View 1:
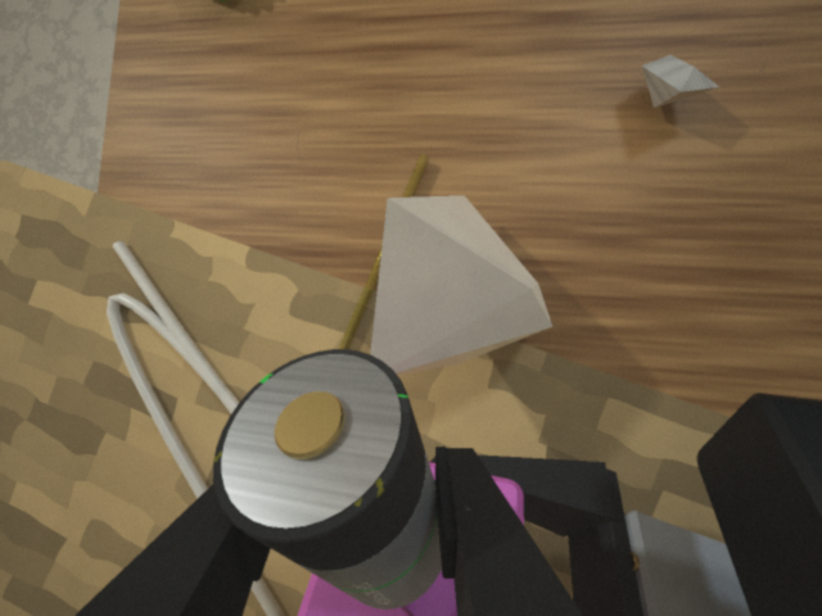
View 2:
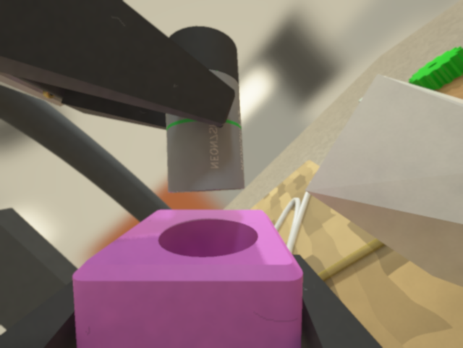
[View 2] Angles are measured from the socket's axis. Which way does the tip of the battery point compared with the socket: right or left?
Right
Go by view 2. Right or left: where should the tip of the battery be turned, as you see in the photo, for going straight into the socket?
left
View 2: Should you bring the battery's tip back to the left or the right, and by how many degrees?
The left, 2°
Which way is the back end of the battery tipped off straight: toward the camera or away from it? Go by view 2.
The back end is tipped away from the camera.
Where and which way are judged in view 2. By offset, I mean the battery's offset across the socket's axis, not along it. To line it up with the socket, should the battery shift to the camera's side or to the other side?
the camera's side
